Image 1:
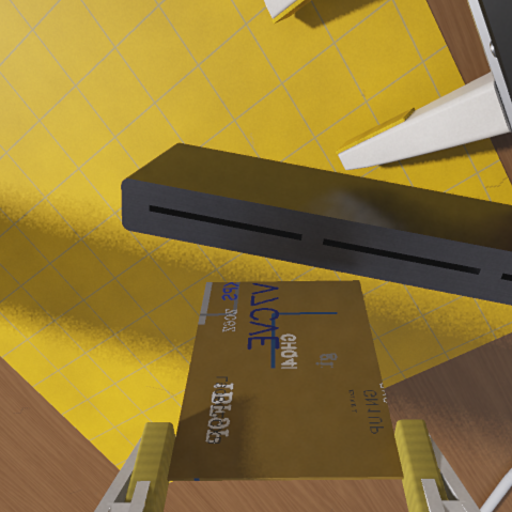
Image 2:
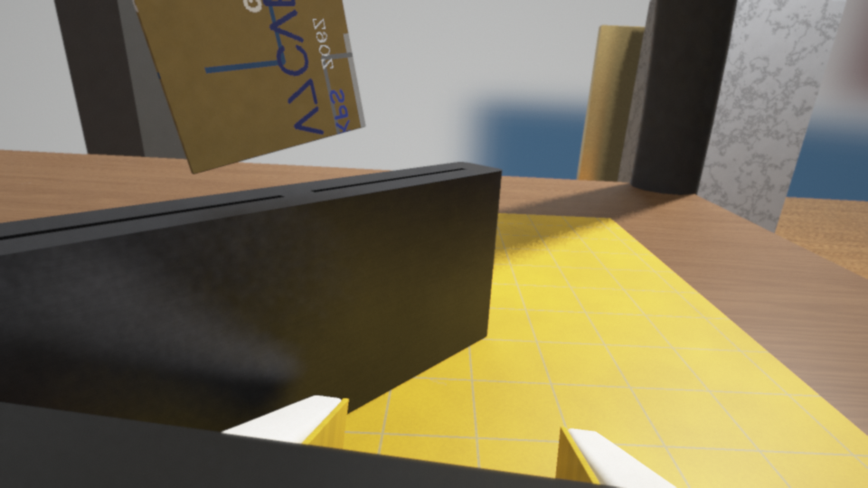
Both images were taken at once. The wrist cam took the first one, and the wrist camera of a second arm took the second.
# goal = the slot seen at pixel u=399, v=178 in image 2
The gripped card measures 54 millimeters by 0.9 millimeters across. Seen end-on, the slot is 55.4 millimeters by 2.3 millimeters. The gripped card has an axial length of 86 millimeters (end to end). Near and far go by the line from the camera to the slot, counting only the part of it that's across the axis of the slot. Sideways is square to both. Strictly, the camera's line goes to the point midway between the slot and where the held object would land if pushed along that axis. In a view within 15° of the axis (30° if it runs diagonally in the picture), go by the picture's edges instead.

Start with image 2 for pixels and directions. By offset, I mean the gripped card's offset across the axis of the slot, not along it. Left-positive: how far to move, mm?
-28.0 mm

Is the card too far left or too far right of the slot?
left

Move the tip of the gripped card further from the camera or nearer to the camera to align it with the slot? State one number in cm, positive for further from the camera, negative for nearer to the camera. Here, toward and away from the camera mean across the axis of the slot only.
0.23

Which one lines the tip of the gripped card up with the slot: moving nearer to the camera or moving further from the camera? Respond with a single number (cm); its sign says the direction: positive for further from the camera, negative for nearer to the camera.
0.23

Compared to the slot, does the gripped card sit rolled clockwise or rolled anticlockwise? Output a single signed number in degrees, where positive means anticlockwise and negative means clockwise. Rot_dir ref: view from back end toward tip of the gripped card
9

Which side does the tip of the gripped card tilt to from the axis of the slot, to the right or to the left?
Right

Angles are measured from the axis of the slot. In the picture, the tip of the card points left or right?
right
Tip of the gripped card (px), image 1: (282, 282)
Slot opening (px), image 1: (224, 222)
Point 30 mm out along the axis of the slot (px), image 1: (203, 254)
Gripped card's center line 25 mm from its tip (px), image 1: (283, 323)
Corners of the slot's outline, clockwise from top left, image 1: (149, 204), (302, 234), (300, 240), (149, 211)
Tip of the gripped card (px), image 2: (293, 146)
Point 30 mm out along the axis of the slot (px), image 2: (401, 63)
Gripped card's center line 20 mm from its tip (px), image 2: (272, 64)
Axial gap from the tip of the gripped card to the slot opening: 0.86 cm
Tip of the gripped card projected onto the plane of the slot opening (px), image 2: (295, 179)
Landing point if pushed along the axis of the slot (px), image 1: (285, 272)
